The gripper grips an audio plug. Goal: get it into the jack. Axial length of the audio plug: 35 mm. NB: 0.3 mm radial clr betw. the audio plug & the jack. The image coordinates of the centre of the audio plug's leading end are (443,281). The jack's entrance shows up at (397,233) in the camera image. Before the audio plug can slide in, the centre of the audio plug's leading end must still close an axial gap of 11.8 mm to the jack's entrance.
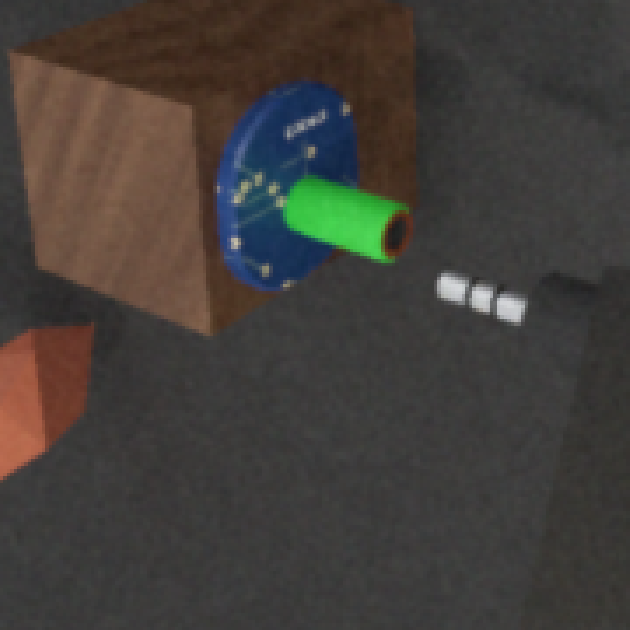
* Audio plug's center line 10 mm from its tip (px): (514,305)
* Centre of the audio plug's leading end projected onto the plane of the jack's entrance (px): (364,254)
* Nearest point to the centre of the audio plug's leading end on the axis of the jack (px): (474,259)
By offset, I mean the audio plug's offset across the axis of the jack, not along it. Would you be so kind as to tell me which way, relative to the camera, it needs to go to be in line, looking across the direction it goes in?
Away from the camera
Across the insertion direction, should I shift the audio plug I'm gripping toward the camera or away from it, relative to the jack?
I should shift it away from the camera.
